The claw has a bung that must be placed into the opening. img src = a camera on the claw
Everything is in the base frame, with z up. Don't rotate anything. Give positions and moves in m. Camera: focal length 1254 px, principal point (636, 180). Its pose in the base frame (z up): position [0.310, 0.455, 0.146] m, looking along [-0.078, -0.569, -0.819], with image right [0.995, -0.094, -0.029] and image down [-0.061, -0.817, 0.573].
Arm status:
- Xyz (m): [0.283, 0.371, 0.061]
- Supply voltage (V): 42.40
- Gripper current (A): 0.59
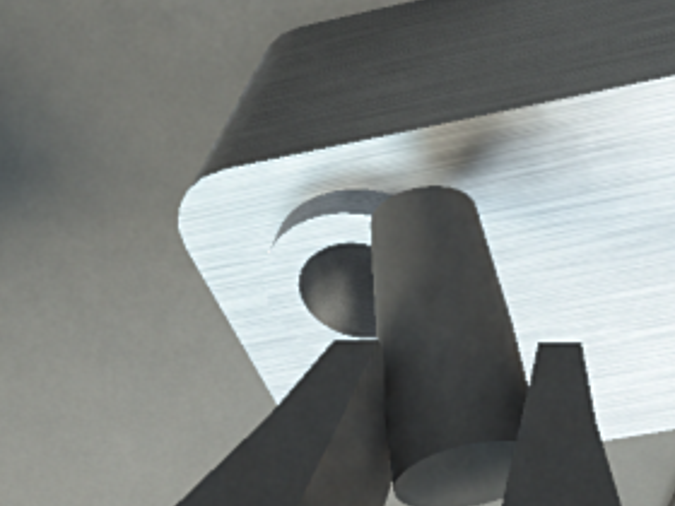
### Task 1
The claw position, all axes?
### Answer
[0.283, 0.371, 0.061]

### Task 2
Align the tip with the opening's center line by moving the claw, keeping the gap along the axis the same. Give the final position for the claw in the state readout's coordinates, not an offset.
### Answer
[0.273, 0.359, 0.061]
